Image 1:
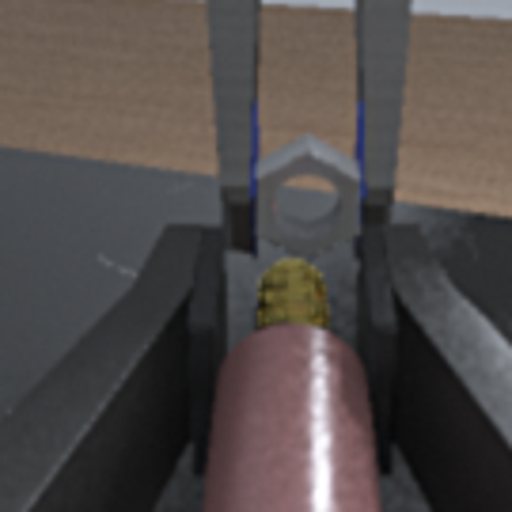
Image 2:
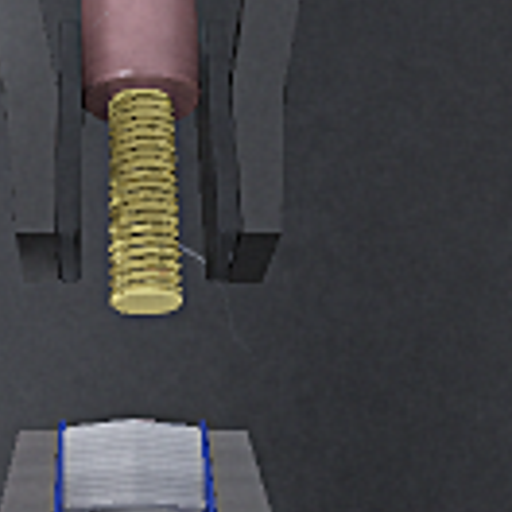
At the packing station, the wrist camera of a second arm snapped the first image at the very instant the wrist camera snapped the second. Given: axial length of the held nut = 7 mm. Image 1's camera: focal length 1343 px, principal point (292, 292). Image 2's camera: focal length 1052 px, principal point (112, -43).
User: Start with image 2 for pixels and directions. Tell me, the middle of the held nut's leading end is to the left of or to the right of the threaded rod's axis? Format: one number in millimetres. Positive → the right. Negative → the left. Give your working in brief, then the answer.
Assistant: Leading end at (132, 434), threaded rod at (146, 304)
Gap along the axis ≈ 14.1 mm
Pushed straight on, it lands at (130, 290)
Its miss has a component of 16.0 px to the left
Scale that way ≈ 9.39 px/mm
Offset = 16.0 / 9.39 = 1.7 mm
Answer: -1.7

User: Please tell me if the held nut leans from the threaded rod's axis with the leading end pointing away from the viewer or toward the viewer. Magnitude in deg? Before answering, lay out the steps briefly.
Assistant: If it were straight, the held nut would be seen about 79° from end-on
It's seen about 79° from end-on
Its rear end leans 79 - 79 = 0°
Answer: 0 deg

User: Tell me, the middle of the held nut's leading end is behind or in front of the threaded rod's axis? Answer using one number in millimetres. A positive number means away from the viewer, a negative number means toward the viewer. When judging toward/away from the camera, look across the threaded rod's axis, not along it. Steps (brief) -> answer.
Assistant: Image 2: leading end at (132, 434), threaded rod at (146, 304)
Image 1: leading end at (307, 207), threaded rod at (292, 289)
Let g be the gap along the axis, d the offset away from image 2's camera, and s the offset to the right in image 2
s ≈ -1.7 mm
In image 2 it looks 12.0 mm out along the axis: 0.96 g + 0.29 d = 12.0
In image 1 it looks 10.1 mm out along the axis: 0.4 g - 0.91 d + 0.04 s = 10.1
Solving: g = 14.0 mm, d = -5.0 mm
Answer: -5.0
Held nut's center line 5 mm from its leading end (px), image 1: (307, 193)
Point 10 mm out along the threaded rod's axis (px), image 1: (292, 256)
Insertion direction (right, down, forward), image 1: [0.00, 0.40, -0.91]
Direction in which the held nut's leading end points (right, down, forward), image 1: [-0.01, 0.40, -0.91]
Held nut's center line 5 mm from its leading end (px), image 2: (133, 492)
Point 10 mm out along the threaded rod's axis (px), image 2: (148, 402)
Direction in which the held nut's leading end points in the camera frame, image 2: [0.00, -0.82, 0.58]
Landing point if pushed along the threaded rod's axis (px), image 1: (308, 250)
